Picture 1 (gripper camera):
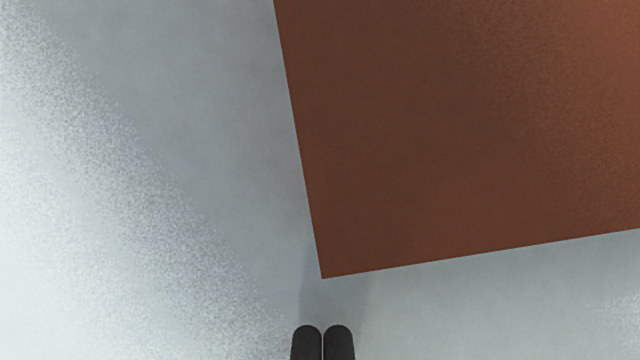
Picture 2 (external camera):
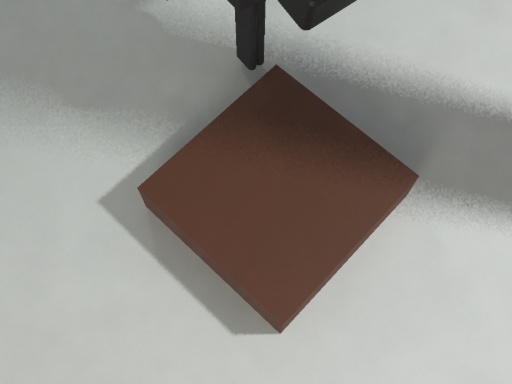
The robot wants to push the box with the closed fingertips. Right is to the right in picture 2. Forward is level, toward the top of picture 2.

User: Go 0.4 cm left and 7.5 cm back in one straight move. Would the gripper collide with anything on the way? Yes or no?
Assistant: Yes
